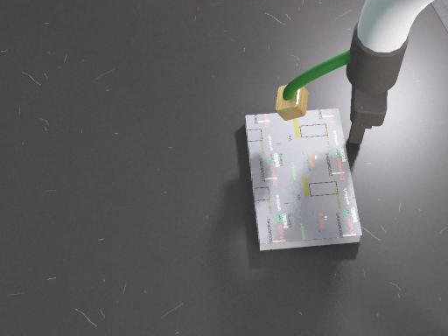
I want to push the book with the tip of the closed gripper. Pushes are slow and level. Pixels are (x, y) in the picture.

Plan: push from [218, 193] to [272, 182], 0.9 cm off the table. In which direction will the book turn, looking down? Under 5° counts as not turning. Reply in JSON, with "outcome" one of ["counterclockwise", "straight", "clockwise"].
{"outcome": "straight"}
